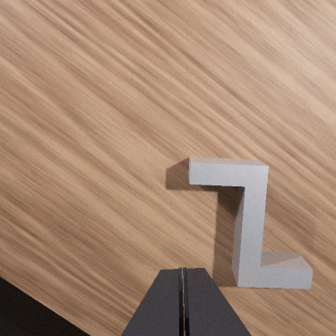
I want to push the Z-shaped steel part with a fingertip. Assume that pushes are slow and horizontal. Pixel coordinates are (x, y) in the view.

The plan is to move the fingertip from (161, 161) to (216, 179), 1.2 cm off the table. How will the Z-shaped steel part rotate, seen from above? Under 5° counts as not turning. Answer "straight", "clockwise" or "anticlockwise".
clockwise
